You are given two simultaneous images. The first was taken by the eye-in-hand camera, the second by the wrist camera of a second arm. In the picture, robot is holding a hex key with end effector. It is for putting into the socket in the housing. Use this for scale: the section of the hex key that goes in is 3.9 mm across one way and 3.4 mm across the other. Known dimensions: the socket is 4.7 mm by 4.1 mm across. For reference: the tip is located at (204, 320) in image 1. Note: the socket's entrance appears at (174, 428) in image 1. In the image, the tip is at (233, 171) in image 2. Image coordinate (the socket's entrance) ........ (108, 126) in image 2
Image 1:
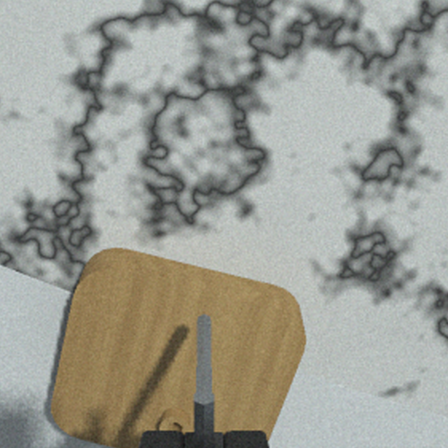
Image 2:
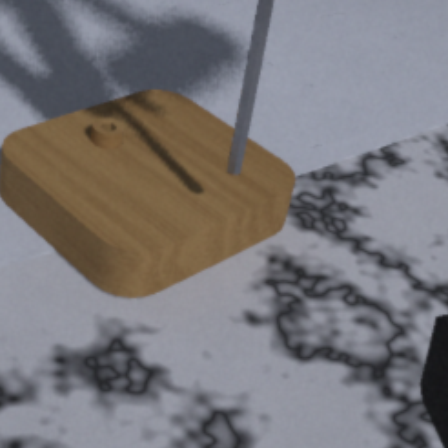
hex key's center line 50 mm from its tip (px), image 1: (204, 444)
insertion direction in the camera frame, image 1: [0.02, -0.31, 0.95]
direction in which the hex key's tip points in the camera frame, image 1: [0.00, -0.32, 0.95]
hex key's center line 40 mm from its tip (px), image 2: (260, 28)
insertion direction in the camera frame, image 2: [-0.12, 0.90, 0.42]
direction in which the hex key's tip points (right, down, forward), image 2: [-0.11, 0.90, 0.43]
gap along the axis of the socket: 10 mm
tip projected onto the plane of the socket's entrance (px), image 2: (226, 204)
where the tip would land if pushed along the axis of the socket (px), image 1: (204, 301)

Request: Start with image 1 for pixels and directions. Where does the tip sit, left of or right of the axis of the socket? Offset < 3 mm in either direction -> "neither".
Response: right

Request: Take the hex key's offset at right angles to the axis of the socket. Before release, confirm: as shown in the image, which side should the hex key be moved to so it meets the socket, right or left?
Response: Left

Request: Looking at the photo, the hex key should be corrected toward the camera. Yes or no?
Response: No

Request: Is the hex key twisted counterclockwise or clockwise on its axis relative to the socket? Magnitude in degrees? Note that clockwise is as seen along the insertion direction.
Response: Unclear from this view: probably between 0° and 35° counterclockwise. A closer look or another angle would help.
